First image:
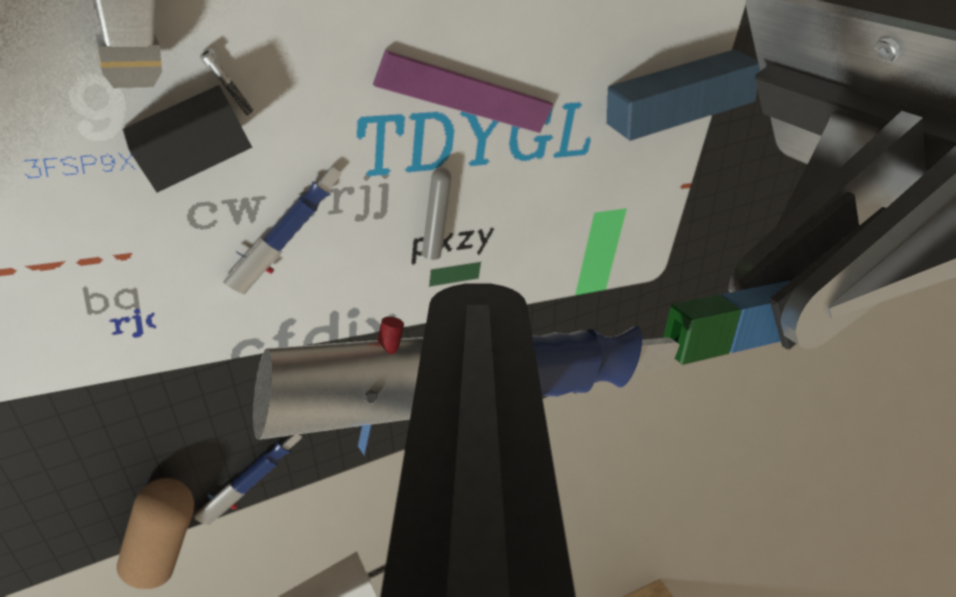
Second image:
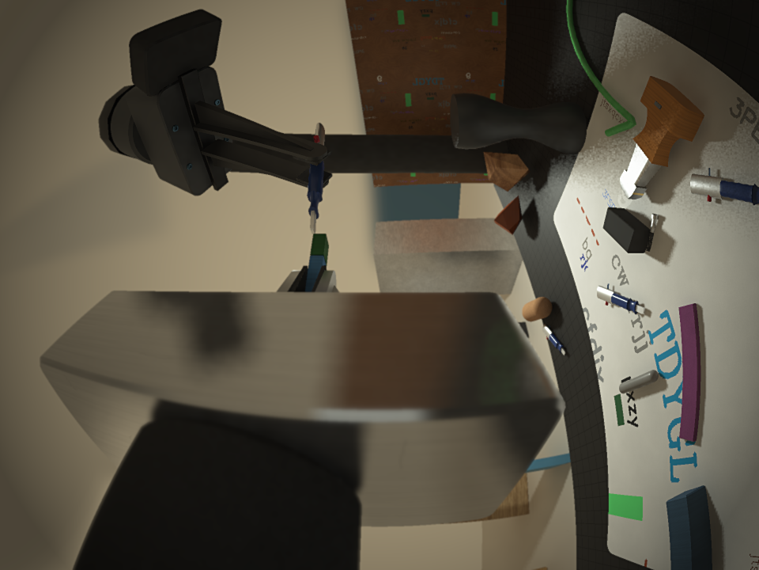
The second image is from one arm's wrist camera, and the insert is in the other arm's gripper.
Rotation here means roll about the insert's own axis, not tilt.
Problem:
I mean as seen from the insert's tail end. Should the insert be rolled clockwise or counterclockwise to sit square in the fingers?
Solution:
counterclockwise
